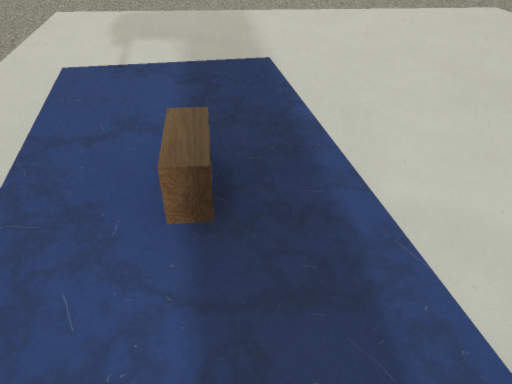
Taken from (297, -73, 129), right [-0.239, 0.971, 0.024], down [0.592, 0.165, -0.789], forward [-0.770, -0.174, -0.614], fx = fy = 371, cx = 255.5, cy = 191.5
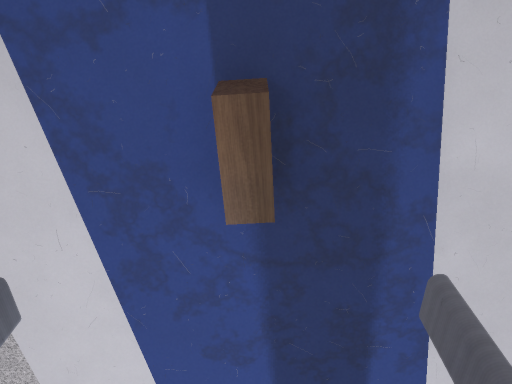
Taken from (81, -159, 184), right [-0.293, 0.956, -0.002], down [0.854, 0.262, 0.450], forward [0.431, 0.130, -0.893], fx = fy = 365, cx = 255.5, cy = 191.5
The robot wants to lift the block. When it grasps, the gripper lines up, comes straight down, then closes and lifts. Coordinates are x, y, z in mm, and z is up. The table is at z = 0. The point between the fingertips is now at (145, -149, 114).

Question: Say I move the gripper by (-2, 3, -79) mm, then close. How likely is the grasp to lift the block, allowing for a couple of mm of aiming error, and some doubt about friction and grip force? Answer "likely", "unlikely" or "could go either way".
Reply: could go either way

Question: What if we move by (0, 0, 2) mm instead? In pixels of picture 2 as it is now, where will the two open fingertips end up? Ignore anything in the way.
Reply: (12, 303) and (424, 301)

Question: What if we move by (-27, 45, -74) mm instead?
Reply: (235, 149) and (479, 147)
